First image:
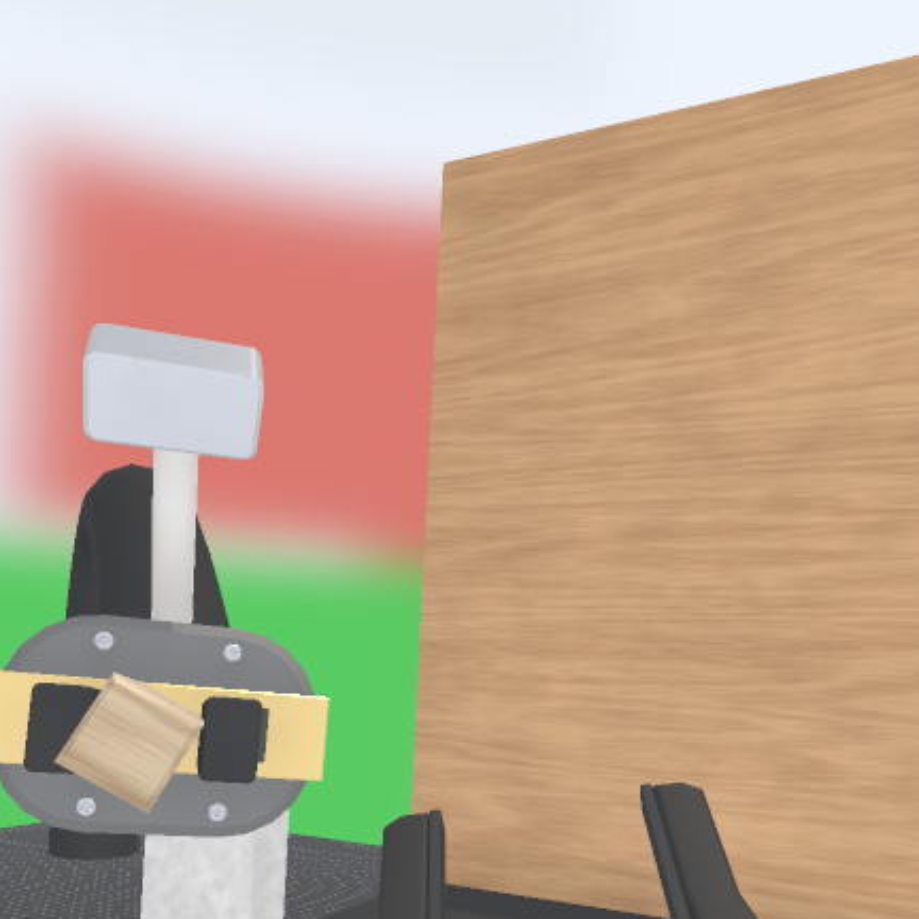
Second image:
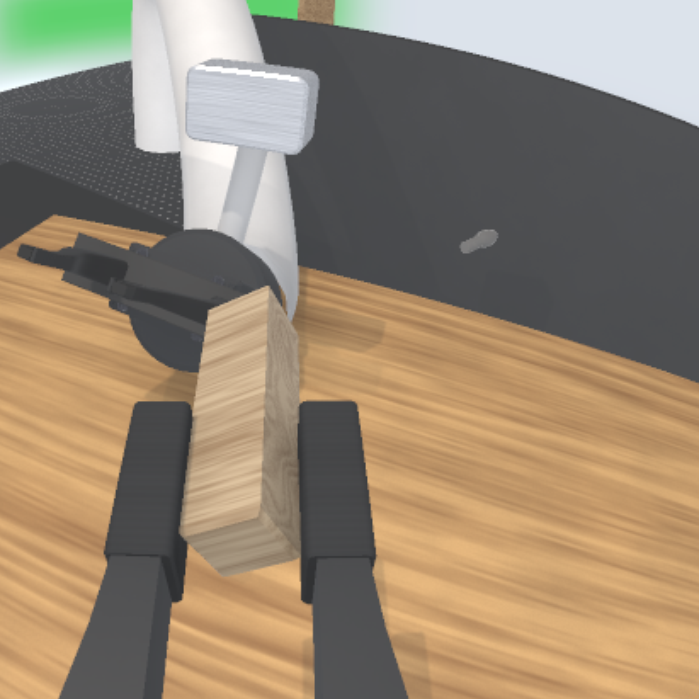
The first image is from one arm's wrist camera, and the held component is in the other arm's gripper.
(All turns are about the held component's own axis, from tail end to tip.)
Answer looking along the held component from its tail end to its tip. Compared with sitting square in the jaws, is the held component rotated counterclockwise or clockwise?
counterclockwise
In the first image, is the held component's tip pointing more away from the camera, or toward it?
toward
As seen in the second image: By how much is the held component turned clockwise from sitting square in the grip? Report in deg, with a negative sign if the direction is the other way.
-26.3
